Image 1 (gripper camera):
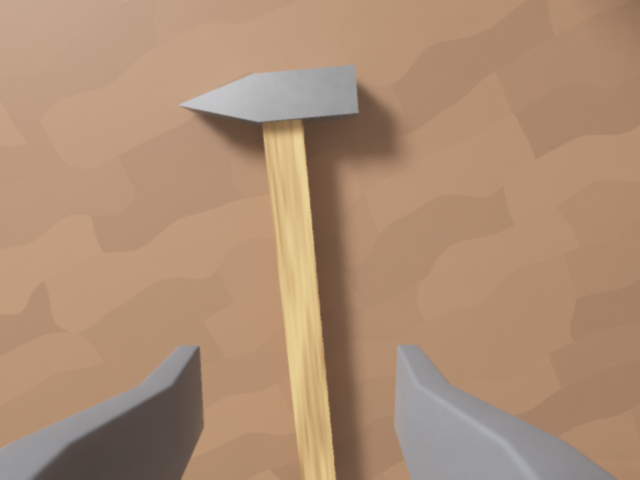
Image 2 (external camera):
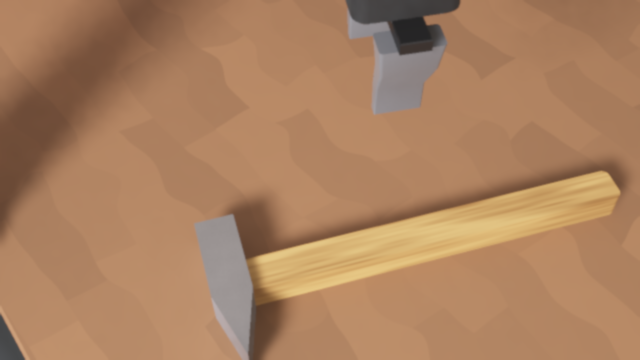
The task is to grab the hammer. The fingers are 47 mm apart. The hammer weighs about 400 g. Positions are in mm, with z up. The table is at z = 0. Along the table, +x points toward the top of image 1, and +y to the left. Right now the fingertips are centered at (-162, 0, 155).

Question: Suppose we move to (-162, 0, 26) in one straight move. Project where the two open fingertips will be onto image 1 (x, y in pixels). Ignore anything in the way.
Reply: (266, 264) and (349, 264)

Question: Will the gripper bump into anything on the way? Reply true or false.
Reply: false

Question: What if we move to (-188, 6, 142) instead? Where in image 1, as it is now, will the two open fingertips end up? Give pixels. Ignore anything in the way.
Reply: (198, 448) and (362, 447)

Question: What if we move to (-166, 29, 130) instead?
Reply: (132, 354) and (285, 354)

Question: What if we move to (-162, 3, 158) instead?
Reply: (183, 394) and (383, 393)

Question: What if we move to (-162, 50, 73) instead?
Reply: (141, 289) and (246, 289)
